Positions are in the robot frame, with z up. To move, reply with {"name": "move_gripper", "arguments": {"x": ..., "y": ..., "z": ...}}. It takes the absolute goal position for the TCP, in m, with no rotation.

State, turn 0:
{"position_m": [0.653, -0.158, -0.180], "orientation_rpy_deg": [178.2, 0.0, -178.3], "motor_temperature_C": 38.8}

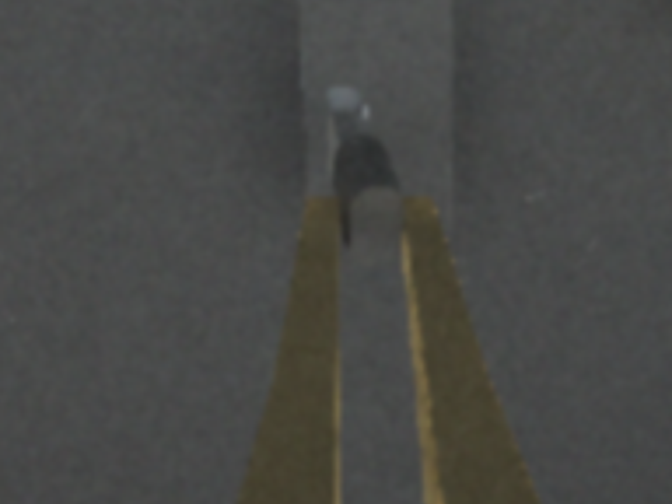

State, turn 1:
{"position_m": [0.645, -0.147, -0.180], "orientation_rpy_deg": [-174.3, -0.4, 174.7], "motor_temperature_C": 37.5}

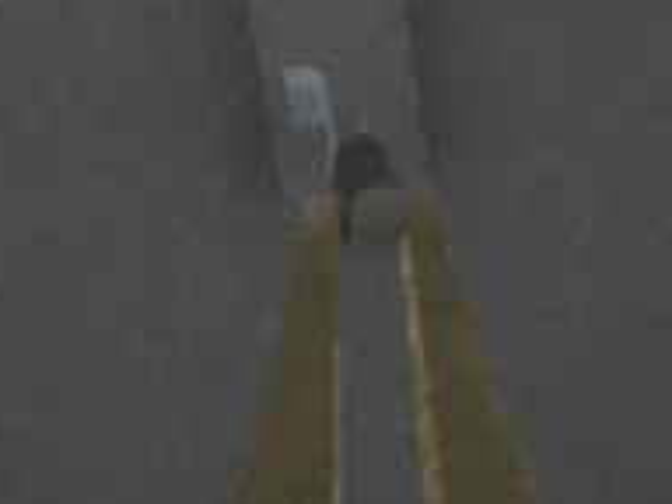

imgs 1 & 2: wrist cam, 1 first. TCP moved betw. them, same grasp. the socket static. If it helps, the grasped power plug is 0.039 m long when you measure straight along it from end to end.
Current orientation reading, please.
[-174.3, -0.4, 174.7]
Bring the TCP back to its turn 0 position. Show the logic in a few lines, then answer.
Now at [0.645, -0.147, -0.180]
Move by [0.008, -0.011, 0.000]
x: 0.645 + 0.008 = 0.653
y: -0.147 - 0.011 = -0.158
z: -0.180 + 0.000 = -0.180
=> {"name": "move_gripper", "arguments": {"x": 0.653, "y": -0.158, "z": -0.180}}
